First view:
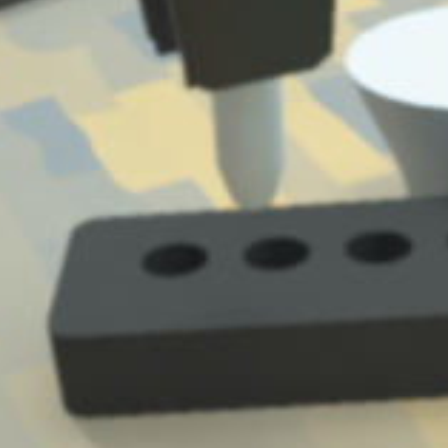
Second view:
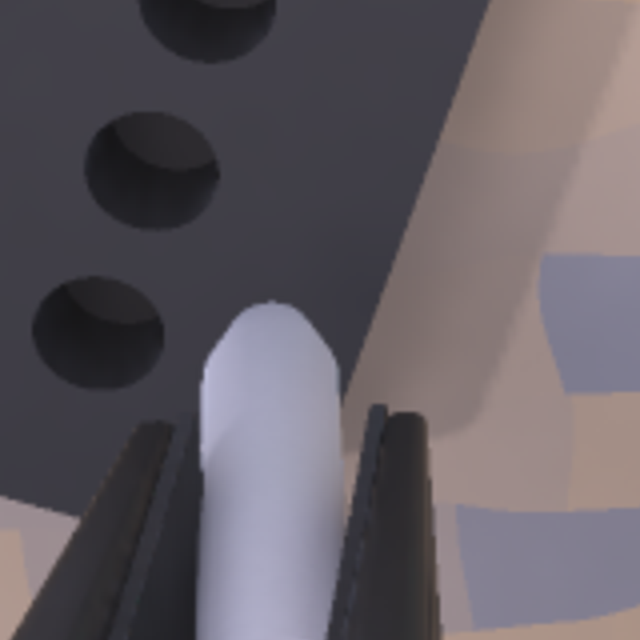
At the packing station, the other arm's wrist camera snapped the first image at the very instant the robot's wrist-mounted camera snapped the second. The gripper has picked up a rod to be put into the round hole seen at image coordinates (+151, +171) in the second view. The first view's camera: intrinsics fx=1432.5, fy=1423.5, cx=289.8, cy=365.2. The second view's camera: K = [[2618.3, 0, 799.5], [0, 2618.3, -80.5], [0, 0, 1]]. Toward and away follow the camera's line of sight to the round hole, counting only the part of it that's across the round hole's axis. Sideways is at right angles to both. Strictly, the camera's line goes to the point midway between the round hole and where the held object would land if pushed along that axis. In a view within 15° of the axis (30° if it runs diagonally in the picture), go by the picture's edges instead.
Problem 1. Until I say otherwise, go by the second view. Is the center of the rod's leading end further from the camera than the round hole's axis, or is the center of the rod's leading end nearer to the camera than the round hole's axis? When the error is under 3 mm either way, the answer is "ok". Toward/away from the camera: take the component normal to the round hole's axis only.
ok
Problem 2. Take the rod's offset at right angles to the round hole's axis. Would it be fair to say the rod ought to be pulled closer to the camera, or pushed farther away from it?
pulled
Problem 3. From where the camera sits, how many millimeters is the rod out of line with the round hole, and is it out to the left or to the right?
12.0 mm, to the right
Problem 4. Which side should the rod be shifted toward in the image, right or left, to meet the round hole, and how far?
Left, 12.0 mm
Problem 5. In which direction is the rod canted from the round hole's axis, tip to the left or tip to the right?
Left
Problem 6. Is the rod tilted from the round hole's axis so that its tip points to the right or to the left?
Left
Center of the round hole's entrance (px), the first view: (276, 253)
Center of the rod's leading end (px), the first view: (253, 196)
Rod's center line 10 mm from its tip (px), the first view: (249, 132)
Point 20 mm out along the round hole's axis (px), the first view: (265, 127)
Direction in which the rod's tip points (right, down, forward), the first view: [0.04, 0.75, 0.66]
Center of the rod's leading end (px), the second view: (270, 339)
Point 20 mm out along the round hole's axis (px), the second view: (100, 301)
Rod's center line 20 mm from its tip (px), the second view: (272, 497)
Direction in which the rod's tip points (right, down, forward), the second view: [-0.19, -0.36, 0.91]
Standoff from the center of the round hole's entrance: 15.6 mm
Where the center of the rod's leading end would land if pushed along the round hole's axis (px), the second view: (297, 236)
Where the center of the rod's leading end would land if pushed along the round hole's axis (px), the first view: (263, 296)
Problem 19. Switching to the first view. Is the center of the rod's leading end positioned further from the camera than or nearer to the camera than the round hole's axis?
Nearer
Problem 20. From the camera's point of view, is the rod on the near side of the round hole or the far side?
The near side.
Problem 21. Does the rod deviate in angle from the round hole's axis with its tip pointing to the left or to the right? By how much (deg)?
Left, 2 degrees
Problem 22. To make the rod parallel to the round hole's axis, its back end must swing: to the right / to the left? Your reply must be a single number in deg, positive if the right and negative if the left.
-2
